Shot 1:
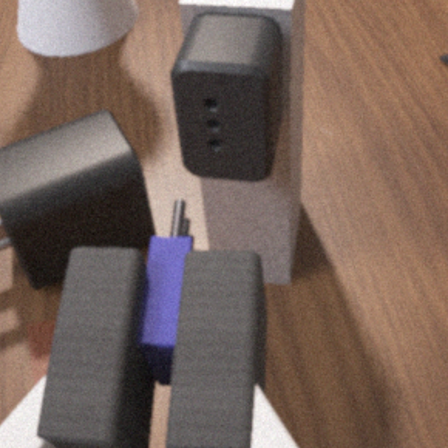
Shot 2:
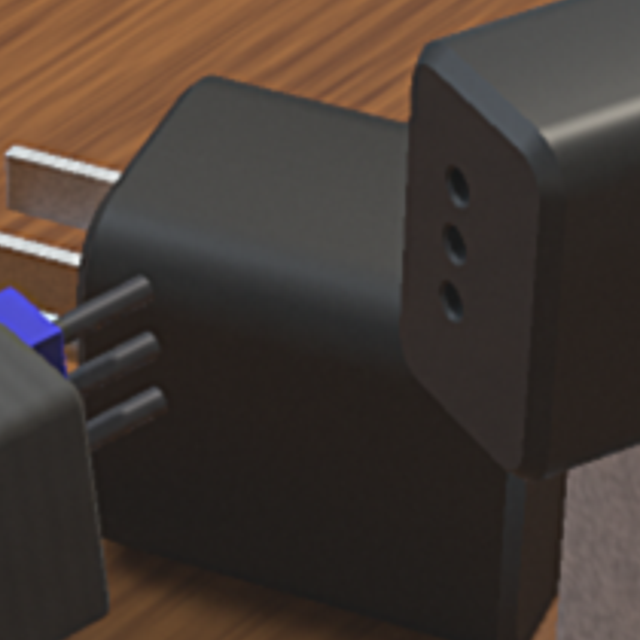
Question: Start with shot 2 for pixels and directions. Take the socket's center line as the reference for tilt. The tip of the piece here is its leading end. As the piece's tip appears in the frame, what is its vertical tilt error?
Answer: Tip tilted up

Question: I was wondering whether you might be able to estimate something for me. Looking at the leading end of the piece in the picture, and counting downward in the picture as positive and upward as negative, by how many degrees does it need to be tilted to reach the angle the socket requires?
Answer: +8°
